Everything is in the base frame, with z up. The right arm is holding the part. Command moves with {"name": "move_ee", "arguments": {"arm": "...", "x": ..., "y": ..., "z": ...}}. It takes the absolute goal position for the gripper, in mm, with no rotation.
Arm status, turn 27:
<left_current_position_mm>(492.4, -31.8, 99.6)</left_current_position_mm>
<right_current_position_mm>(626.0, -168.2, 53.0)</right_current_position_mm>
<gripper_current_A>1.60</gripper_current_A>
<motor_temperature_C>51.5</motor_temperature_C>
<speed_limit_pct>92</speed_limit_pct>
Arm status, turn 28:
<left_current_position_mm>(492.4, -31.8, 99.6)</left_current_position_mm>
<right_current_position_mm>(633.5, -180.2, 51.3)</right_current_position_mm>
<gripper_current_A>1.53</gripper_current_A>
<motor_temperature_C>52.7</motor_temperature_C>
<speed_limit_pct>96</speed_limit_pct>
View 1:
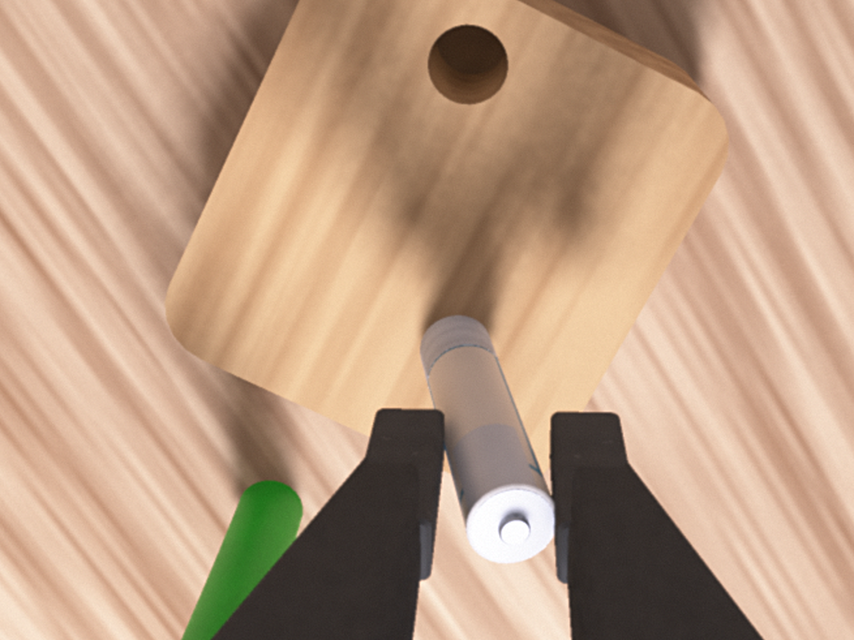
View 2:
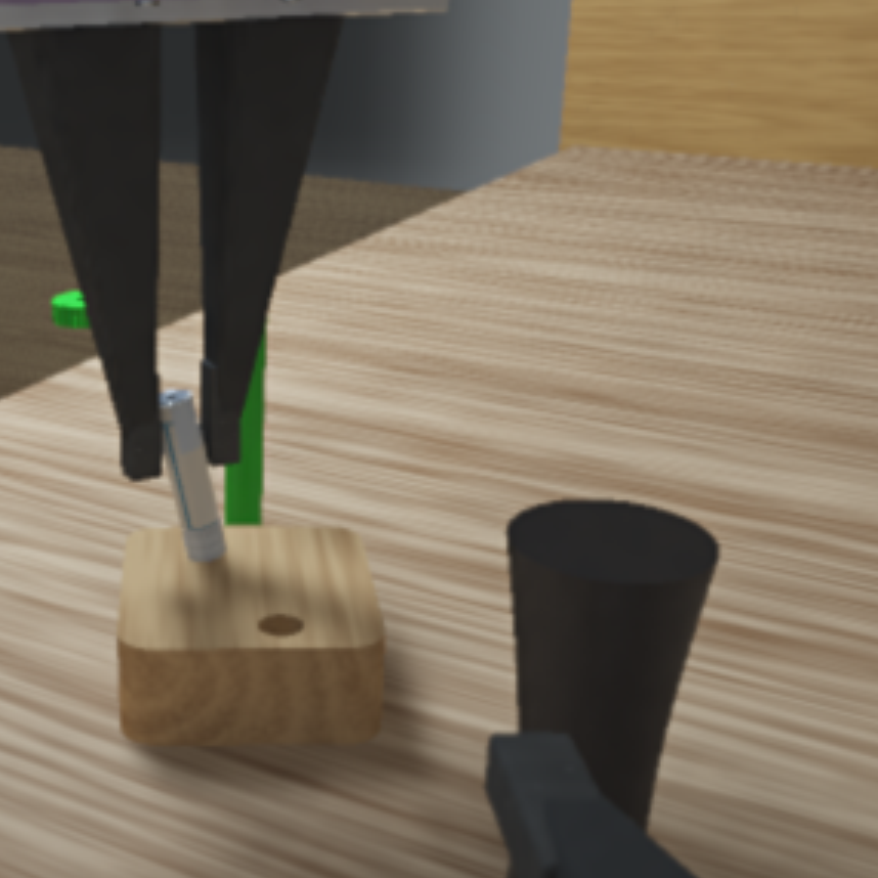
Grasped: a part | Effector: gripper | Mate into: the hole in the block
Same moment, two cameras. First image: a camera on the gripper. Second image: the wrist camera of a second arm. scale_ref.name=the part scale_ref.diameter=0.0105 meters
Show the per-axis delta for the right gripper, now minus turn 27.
(7.5, -12.0, -1.7)
